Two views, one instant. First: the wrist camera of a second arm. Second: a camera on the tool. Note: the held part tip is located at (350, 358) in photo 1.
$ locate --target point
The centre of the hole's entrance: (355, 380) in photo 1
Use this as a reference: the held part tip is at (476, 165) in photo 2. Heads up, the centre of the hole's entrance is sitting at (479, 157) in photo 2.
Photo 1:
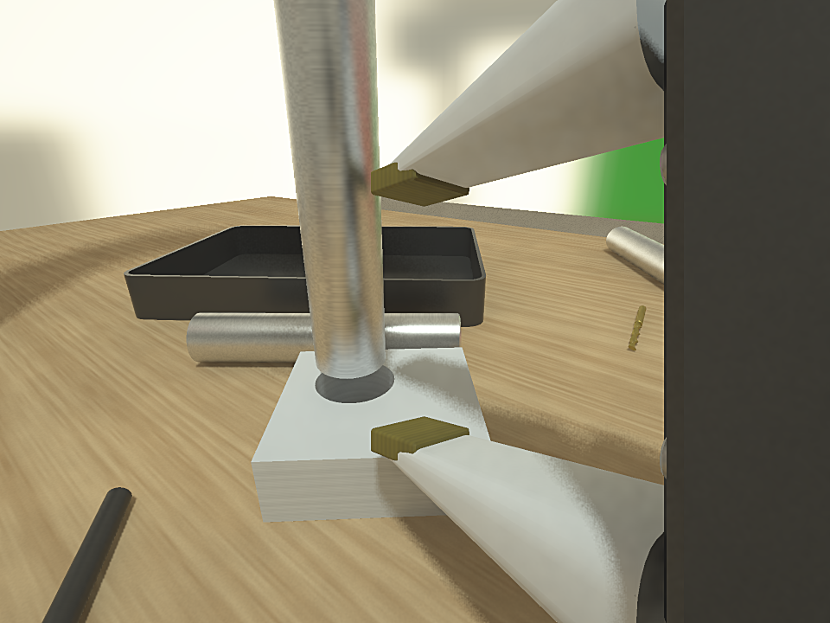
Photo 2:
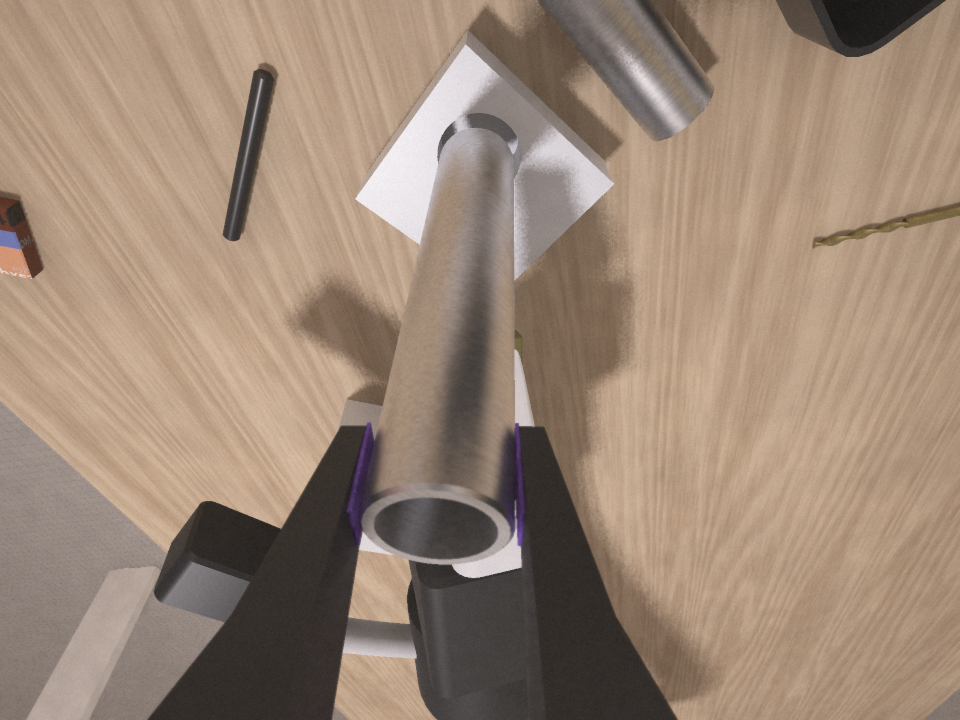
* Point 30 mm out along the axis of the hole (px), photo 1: (349, 307)
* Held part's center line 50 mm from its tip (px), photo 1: (341, 226)
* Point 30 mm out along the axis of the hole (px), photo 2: (477, 192)
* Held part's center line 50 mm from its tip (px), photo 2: (467, 244)
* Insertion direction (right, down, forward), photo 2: [0.01, -0.66, 0.75]
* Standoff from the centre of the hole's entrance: 10 mm
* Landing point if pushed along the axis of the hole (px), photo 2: (477, 155)
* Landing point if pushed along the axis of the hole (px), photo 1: (352, 380)
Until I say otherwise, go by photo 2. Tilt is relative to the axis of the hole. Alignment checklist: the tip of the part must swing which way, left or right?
left
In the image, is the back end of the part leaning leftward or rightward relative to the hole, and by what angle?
Leftward, 2°
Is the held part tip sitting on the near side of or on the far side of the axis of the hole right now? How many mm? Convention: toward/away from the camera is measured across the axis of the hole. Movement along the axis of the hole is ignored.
Near side, 1 mm
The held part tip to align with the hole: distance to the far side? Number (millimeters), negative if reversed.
1
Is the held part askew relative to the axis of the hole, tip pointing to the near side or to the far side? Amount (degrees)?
Near side, 3 degrees
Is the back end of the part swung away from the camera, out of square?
Yes
